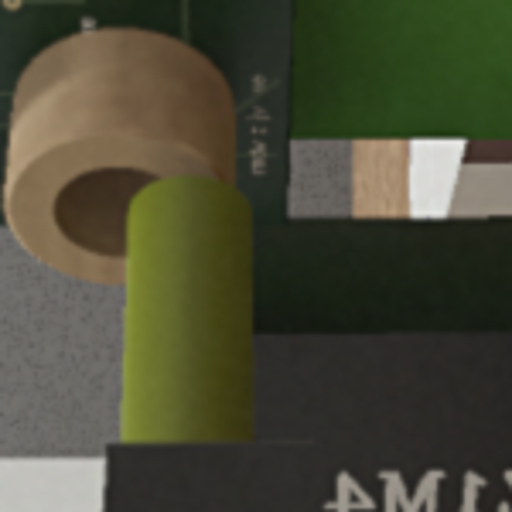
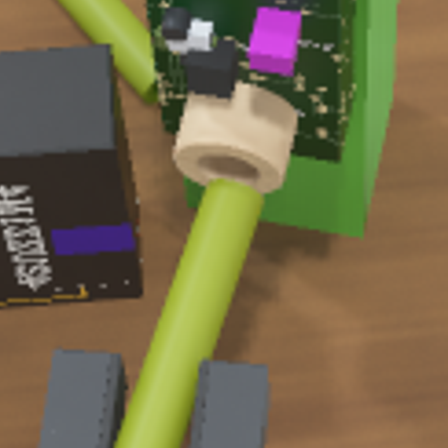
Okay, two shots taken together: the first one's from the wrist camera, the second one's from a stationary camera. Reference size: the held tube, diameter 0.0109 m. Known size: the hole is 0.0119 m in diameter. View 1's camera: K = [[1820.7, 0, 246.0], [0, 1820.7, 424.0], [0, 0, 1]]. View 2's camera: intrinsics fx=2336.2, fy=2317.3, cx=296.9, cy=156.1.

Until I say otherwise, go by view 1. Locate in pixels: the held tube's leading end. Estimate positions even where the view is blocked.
(190, 214)
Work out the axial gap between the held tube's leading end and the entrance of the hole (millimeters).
1.5
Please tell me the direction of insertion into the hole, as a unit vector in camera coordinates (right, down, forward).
[-0.01, -0.81, 0.59]
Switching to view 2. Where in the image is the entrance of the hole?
(227, 169)
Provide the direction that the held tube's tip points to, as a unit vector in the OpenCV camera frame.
[0.29, -0.86, 0.43]
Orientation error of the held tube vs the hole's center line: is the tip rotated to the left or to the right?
Right
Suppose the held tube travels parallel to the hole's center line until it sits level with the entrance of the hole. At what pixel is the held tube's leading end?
(237, 186)
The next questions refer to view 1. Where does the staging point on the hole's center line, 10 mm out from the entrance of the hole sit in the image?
(116, 300)
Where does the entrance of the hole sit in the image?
(120, 213)
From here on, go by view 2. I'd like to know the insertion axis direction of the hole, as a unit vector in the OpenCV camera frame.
[0.20, -0.88, 0.44]
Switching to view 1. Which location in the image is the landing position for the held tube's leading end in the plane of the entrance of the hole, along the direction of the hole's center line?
(190, 201)
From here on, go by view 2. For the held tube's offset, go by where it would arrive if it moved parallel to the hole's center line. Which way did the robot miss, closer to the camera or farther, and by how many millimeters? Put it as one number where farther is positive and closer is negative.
+6.0 mm
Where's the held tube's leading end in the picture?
(235, 194)
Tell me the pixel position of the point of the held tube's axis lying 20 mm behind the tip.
(202, 290)
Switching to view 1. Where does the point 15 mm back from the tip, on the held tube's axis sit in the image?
(188, 358)
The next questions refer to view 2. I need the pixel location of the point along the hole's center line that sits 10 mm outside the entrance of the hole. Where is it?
(215, 218)
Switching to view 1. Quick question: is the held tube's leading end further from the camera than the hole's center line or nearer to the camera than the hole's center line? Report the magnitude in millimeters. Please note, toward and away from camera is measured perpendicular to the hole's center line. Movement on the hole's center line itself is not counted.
1.9 mm nearer
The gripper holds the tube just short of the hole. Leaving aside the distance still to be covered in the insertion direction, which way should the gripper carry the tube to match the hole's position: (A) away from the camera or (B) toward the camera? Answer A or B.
A
